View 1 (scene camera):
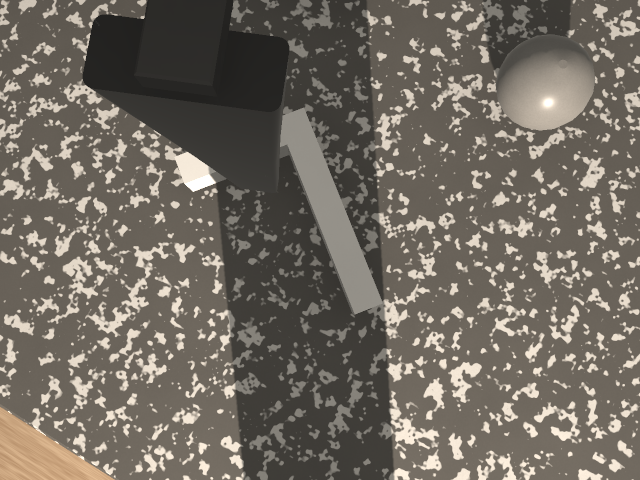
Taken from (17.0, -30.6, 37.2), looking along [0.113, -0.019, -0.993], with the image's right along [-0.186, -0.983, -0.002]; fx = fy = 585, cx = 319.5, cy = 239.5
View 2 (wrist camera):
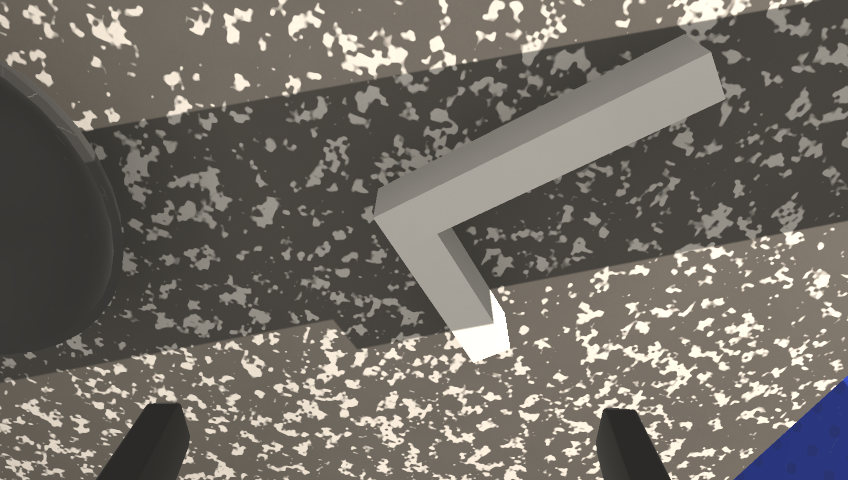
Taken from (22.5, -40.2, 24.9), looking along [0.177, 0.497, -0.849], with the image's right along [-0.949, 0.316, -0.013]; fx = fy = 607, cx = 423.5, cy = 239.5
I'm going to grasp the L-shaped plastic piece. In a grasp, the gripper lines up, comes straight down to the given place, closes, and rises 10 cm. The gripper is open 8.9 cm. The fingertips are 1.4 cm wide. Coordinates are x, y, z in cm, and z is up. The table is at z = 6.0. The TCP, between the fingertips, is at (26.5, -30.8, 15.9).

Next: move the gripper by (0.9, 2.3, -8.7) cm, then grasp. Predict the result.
It's held firmly, and lifts cleanly.

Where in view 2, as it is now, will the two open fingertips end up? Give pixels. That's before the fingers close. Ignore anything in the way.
(279, 279) and (527, 282)

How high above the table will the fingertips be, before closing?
1.2 cm
